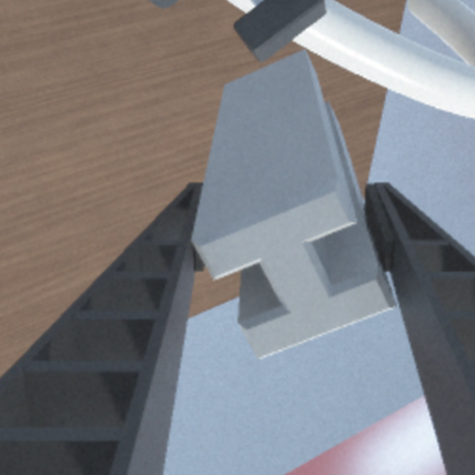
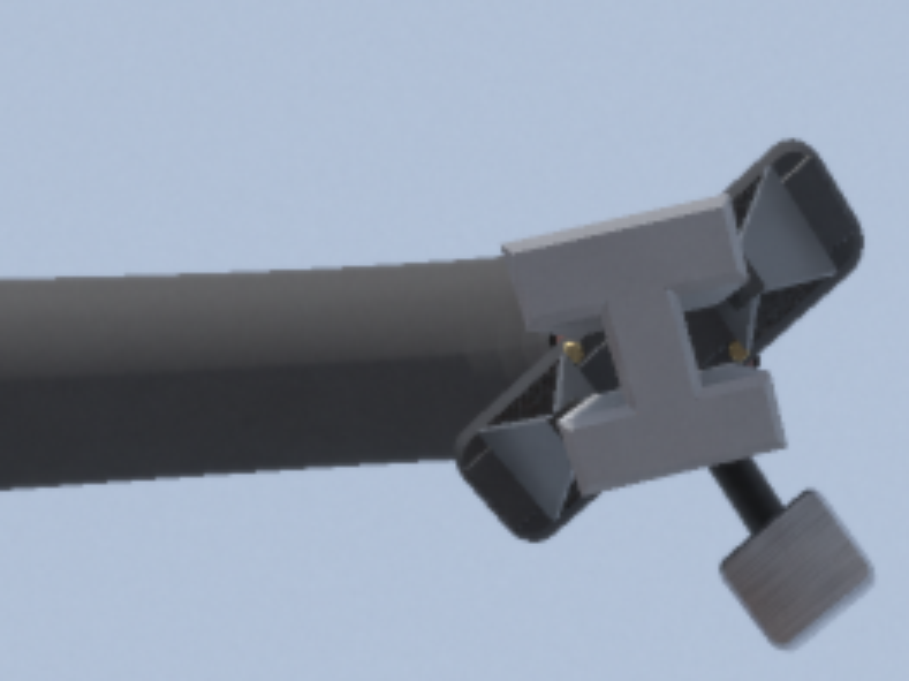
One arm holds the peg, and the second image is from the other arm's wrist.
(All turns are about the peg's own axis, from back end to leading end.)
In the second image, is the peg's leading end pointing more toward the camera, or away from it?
toward
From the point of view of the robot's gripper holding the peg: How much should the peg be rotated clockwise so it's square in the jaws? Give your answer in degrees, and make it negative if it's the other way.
25
